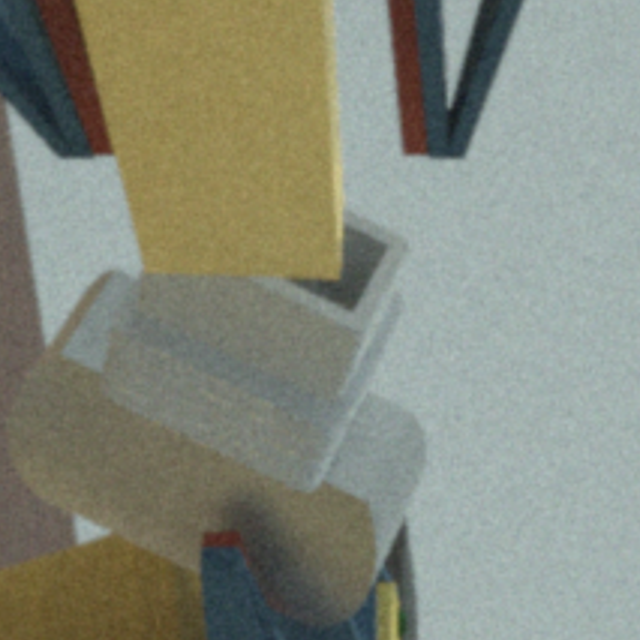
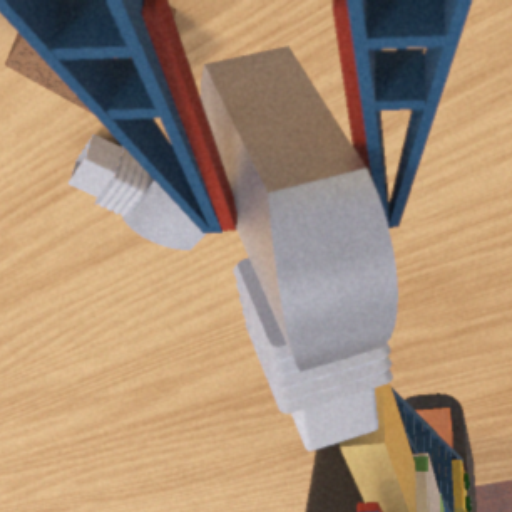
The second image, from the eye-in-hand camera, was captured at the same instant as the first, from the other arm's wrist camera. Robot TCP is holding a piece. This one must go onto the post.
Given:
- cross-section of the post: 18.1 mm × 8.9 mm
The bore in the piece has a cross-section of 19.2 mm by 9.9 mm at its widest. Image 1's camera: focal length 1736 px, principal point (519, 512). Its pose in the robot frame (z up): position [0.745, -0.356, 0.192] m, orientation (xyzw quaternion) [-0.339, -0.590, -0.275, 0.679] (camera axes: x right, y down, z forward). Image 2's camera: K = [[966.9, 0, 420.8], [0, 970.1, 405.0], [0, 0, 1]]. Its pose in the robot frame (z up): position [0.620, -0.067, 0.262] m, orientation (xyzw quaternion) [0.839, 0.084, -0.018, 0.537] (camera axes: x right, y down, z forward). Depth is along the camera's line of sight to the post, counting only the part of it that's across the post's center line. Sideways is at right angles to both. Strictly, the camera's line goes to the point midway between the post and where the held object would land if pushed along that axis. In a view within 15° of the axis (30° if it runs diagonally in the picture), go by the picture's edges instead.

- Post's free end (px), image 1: (245, 235)
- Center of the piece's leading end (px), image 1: (285, 236)
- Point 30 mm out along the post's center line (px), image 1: (267, 385)
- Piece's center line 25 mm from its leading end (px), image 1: (244, 371)
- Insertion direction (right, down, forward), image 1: [0.06, -0.41, -0.91]
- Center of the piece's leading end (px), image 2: (324, 398)
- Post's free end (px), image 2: (362, 404)
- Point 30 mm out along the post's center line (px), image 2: (331, 321)
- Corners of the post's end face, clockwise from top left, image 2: (341, 367), (383, 364), (384, 443), (339, 447)
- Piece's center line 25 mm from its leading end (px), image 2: (309, 299)
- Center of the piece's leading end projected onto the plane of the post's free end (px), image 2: (334, 420)
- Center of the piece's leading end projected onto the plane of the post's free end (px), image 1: (279, 186)
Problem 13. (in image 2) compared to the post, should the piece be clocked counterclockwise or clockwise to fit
clockwise
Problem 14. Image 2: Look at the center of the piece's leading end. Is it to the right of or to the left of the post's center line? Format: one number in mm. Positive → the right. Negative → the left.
-6
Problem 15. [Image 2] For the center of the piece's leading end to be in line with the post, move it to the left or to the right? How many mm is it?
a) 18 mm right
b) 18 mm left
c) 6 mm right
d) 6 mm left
c
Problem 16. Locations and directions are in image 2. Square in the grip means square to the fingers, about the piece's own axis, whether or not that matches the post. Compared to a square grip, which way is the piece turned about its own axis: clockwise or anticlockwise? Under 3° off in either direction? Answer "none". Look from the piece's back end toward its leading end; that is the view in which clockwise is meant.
Anticlockwise
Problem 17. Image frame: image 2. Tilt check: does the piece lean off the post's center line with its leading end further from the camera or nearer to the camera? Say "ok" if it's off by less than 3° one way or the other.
Nearer
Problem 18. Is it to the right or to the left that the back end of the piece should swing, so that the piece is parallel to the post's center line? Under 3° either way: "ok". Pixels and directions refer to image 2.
Left
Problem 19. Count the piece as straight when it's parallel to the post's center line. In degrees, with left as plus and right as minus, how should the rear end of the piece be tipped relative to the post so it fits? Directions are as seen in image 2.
+10°
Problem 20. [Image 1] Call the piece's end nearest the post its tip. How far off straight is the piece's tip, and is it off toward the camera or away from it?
3°, away from the camera
